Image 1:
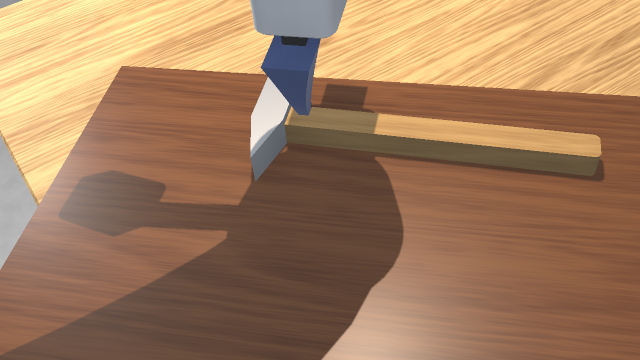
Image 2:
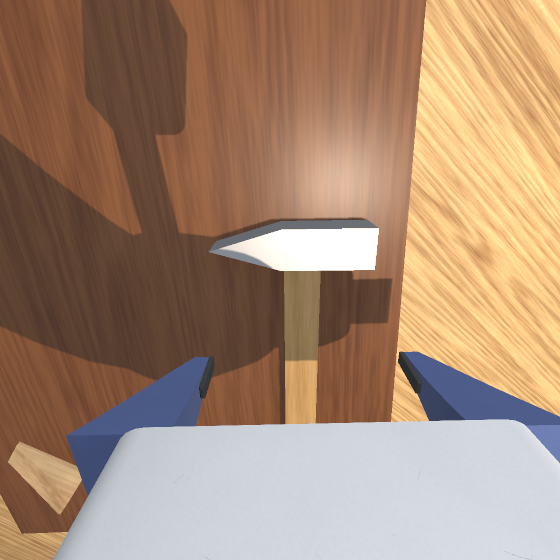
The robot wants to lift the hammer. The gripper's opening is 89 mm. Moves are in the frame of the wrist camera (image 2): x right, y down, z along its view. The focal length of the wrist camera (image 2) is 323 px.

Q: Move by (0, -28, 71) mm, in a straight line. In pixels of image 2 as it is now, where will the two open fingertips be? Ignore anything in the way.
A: (234, 296) and (361, 293)

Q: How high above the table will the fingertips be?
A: -7 mm

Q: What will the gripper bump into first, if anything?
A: The table
